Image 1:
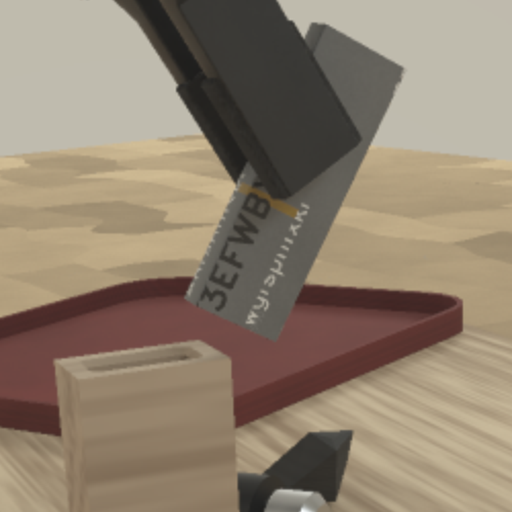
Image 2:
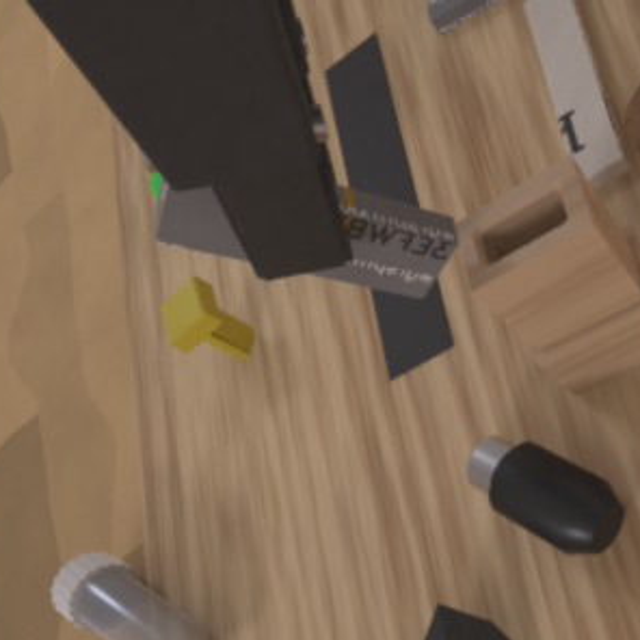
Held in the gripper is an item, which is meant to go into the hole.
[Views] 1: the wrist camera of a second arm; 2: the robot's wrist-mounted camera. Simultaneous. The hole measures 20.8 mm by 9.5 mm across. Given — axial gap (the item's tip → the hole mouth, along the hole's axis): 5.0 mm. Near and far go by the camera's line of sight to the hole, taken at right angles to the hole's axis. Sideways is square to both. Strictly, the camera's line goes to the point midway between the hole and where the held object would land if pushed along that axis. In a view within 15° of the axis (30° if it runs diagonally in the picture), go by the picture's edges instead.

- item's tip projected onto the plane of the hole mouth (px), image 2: (449, 269)
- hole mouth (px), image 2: (519, 224)
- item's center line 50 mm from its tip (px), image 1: (341, 83)
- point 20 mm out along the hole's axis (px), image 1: (133, 257)
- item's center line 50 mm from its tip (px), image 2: (205, 202)

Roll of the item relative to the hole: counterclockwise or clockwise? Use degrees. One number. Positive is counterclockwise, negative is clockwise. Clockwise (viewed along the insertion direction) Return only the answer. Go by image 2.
-1
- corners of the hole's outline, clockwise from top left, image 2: (476, 230), (555, 183), (566, 217), (485, 263)
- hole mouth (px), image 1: (141, 358)
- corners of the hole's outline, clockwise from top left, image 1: (84, 361), (183, 347), (197, 356), (97, 370)

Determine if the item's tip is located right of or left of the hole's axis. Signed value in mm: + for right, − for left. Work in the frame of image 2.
-18

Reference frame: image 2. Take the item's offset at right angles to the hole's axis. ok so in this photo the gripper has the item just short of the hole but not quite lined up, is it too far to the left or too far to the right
too far to the left
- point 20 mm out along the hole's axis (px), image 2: (473, 171)
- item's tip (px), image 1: (230, 320)
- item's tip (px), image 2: (437, 259)
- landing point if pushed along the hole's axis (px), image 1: (231, 345)
